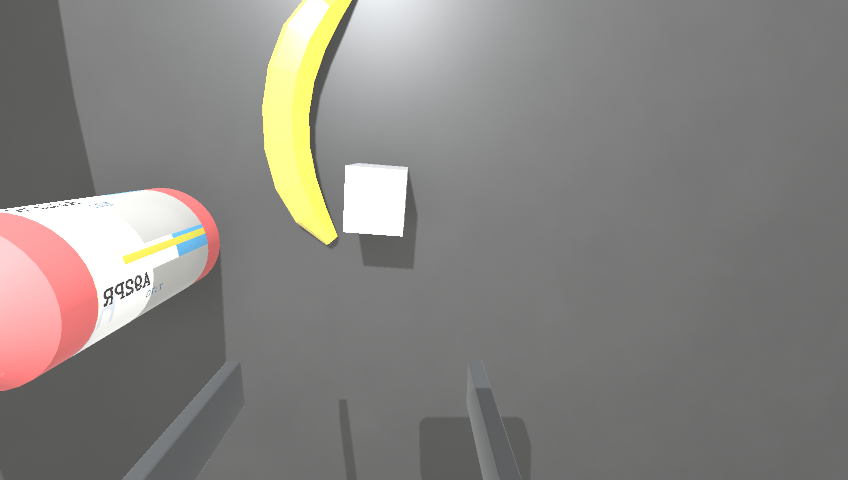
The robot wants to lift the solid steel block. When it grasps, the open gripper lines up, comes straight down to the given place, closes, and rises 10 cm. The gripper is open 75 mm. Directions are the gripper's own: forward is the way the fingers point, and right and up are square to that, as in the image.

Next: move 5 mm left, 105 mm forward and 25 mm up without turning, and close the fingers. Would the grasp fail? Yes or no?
Yes

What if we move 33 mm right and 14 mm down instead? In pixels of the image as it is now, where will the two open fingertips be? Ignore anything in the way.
[344, 418] and [558, 416]

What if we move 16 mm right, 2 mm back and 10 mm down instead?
[292, 413] and [513, 410]

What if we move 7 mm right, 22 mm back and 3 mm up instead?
[236, 419] and [504, 416]

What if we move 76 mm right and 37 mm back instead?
[491, 466] and [785, 462]
